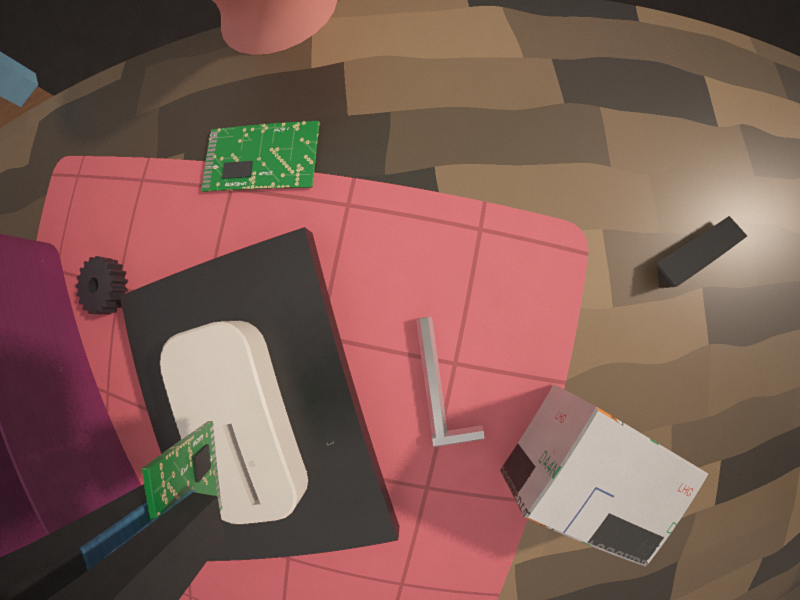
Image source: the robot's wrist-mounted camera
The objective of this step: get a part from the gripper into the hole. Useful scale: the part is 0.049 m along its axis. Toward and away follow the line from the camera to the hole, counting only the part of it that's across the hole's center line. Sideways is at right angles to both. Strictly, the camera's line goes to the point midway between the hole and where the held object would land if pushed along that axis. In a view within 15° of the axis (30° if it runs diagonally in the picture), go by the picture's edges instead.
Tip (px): x=214, y=465
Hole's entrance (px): x=241, y=465
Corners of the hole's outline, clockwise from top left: x=222, y=425, x=231, y=423, x=260, y=504, x=251, y=505
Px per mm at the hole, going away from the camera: 2.4
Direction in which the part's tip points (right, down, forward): [-0.19, 0.10, 0.98]
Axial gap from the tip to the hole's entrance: 15.6 mm
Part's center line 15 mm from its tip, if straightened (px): x=189, y=484
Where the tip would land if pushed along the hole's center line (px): x=236, y=449
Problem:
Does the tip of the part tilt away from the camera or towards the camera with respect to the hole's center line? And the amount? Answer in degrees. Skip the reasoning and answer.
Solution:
13° away
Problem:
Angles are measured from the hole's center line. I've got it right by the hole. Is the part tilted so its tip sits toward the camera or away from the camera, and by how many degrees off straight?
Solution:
Tip away from the camera, 13°
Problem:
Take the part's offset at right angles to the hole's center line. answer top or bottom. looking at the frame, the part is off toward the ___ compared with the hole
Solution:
top
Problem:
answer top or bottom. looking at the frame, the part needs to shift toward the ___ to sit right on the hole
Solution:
bottom
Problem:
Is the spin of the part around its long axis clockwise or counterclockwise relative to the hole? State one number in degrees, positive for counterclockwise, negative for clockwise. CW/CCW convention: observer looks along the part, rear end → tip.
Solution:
-14
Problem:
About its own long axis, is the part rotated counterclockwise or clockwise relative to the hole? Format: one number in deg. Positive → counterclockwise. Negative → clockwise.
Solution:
-14
